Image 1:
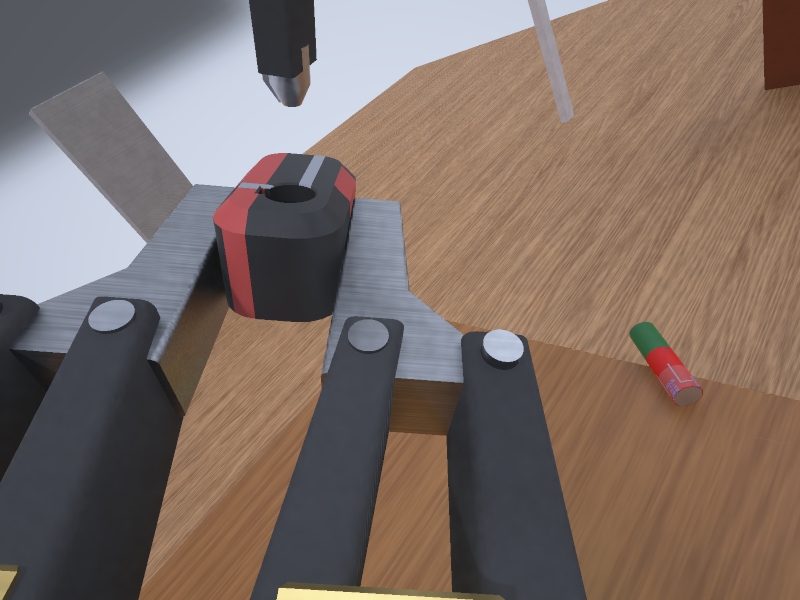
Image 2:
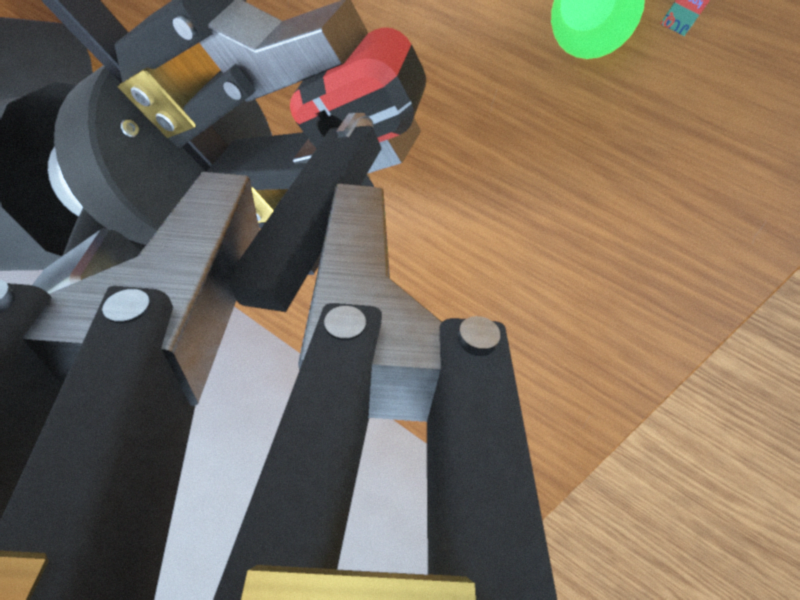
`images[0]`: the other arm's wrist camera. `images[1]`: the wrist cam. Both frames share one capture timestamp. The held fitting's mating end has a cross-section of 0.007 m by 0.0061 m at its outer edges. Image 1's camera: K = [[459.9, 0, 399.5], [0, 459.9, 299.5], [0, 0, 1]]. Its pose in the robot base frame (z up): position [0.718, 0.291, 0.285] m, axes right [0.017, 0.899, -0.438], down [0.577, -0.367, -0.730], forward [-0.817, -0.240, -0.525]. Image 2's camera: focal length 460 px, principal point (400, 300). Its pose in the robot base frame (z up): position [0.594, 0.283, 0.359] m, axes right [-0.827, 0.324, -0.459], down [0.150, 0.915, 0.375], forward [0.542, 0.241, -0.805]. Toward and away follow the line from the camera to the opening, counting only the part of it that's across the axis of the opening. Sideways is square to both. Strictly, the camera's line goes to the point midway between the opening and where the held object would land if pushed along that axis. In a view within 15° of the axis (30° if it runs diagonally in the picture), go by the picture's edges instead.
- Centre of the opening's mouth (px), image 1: (290, 192)
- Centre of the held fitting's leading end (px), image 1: (292, 103)
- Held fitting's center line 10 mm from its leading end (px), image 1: (285, 30)
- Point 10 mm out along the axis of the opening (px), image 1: (286, 118)
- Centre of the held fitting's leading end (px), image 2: (366, 122)
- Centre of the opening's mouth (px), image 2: (332, 129)
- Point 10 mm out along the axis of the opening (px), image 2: (317, 156)
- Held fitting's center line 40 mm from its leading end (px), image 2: (264, 281)
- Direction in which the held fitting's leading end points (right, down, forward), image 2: [0.35, -0.80, 0.49]
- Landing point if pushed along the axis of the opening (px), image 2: (377, 98)
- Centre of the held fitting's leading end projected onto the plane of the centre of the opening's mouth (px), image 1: (294, 158)
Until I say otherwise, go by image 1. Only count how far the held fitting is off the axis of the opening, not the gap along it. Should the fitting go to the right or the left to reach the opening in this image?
The left
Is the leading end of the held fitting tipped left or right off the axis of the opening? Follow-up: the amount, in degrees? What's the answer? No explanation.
Right, 2°
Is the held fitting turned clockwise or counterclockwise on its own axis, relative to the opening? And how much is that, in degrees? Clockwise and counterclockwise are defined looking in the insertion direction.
Clockwise, 11°
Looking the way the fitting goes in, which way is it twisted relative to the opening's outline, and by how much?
Clockwise, 11°
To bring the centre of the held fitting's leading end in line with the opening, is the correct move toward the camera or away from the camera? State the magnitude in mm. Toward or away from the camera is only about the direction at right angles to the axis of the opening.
Toward, 14.2 mm
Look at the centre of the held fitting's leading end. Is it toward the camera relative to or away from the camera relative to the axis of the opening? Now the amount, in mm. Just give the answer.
Away, 14.2 mm
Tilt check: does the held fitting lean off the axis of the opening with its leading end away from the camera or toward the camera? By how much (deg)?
Away, 8°
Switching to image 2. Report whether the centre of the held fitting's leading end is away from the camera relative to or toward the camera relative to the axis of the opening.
Toward
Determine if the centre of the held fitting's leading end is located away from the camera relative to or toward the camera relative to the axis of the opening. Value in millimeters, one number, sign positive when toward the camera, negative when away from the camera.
13.1
